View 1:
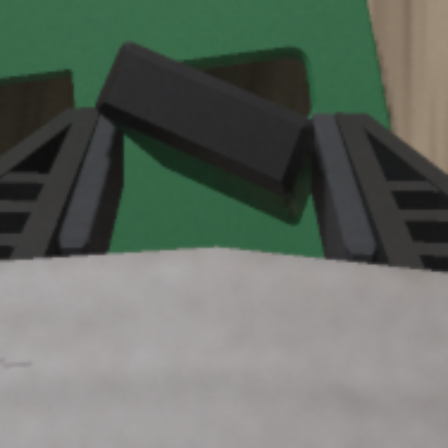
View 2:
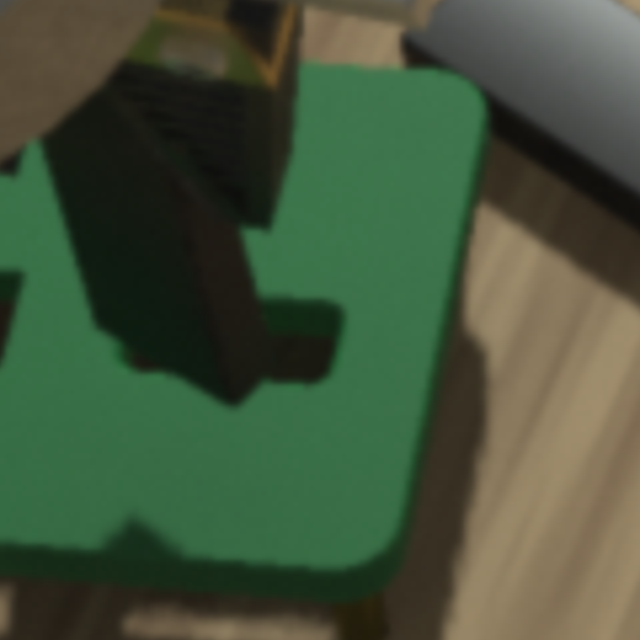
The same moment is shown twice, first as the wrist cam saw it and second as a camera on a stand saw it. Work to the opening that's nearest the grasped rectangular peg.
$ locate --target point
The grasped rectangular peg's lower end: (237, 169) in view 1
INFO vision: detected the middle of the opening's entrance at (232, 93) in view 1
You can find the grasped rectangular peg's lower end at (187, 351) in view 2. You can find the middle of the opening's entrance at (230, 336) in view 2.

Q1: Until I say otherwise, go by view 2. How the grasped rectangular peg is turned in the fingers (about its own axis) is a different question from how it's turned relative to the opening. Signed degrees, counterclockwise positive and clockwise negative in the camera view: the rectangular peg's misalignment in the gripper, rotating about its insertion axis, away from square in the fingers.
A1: -22°
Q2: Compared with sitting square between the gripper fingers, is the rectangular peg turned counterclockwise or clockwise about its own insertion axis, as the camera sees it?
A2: Clockwise
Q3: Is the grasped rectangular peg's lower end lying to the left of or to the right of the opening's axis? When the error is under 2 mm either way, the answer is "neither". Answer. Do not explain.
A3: Left
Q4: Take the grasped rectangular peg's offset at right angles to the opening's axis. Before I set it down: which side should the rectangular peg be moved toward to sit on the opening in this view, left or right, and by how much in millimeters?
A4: Right, 4.3 millimeters
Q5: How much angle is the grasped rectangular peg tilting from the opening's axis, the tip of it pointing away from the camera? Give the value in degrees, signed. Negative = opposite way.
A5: -1
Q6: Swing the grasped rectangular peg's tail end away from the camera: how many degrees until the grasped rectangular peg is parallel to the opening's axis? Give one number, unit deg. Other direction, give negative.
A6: -1
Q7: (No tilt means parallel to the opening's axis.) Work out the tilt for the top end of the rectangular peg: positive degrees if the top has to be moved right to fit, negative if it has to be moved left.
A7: +2°
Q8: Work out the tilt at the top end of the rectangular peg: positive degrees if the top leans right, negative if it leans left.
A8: -2°
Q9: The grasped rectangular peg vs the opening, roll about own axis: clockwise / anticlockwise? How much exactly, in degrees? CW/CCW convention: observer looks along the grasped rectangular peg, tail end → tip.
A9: 30° clockwise
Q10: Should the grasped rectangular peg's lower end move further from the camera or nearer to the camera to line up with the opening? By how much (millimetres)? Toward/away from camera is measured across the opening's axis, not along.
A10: 9.7 mm further
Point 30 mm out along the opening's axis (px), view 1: (227, 50)
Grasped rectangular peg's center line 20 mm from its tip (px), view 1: (225, 151)
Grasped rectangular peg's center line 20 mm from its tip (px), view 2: (148, 215)
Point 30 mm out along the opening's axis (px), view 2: (190, 137)
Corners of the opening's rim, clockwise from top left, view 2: (134, 290), (345, 306), (328, 383), (115, 366)
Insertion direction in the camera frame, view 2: [0.10, 0.65, 0.75]
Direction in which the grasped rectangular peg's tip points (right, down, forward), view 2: [0.14, 0.66, 0.74]
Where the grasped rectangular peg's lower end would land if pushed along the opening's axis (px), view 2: (202, 425)
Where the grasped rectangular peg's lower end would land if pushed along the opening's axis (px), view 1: (239, 178)
